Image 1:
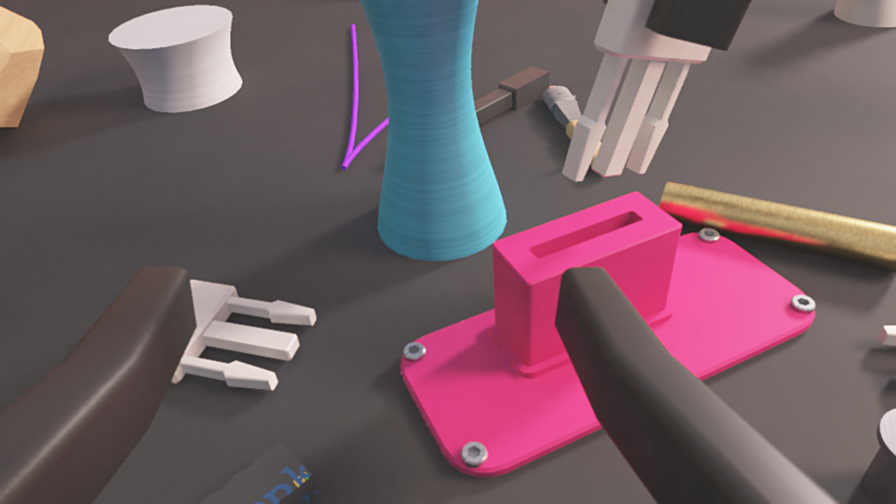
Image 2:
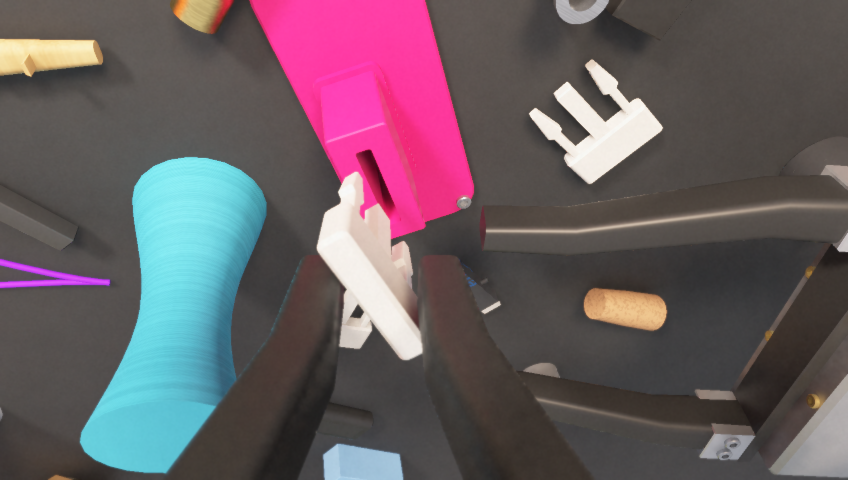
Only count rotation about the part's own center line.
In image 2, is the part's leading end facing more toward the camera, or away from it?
away
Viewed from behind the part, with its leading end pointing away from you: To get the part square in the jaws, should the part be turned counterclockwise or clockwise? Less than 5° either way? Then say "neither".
clockwise
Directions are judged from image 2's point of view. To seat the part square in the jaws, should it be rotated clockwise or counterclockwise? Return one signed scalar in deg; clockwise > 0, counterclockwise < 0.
32
